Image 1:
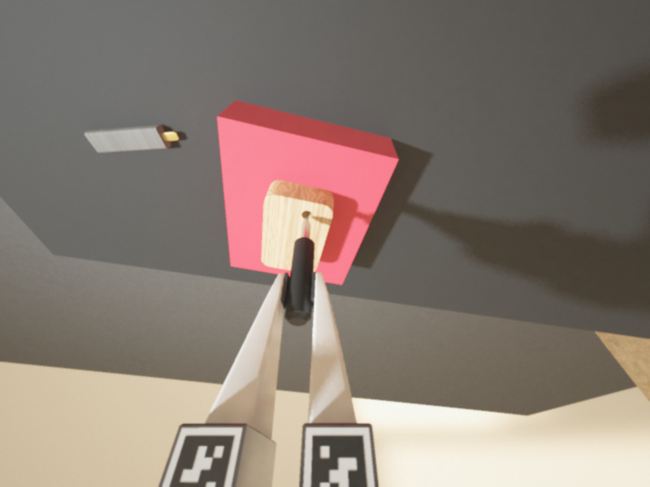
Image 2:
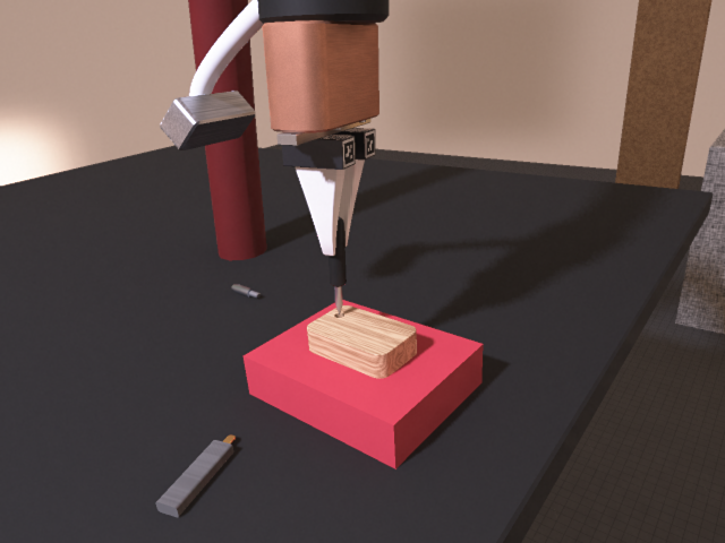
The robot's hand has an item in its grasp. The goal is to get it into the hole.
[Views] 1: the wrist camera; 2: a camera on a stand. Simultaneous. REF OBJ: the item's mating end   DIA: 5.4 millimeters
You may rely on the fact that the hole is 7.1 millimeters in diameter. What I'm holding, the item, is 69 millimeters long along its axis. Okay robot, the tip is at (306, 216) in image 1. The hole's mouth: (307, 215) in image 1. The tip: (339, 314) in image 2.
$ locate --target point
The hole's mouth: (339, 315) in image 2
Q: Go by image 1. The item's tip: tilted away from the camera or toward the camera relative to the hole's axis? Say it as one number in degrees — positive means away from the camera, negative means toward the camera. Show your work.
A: If it were straight, the item would be seen about 39° from end-on
It's seen about 39° from end-on
Its back end leans 39 - 39 = 0°
So: 0
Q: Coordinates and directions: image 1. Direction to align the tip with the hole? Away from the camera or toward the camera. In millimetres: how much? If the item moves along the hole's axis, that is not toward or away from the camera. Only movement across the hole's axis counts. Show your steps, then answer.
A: Image 1: tip at (306, 216), hole at (307, 215)
Image 2: tip at (339, 314), hole at (339, 315)
Let g be the gap along the axis, d the offset away from image 1's camera, and s the offset to the right in image 1
s ≈ 0.0 mm
In image 1 it looks 0.8 mm out along the axis: 0.62 g + 0.78 d = 0.8
In image 2 it looks 0.9 mm out along the axis: 0.88 g - 0.31 d + 0.35 s = 0.9
Solving: g = 1.1 mm, d = 0.2 mm
So: Toward, 0.2 mm
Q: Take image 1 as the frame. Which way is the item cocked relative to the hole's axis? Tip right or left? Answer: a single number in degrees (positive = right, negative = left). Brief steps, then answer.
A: Tip at (306, 216)
50 mm back along its center line: (301, 283)
If it were straight, that would be at (296, 282)
The difference has a component of 4.9 px right
At about 2.14 px/mm, that's 4.9 / 2.14 = 2.3 mm
Its back end leans asin(2.3 / 50) = 3° that way, so its tip points left
So: -3
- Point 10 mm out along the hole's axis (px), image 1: (305, 225)
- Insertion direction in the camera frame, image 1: [0.05, -0.70, 0.71]
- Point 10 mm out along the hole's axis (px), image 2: (338, 302)
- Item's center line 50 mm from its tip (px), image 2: (336, 246)
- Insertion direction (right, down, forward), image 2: [0.06, 0.91, 0.41]
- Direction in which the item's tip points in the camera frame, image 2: [0.03, 0.92, 0.38]
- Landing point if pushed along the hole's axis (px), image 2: (339, 315)
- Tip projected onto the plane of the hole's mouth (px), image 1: (307, 215)
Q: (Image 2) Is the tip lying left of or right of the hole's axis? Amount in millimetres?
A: Right, 0.2 mm
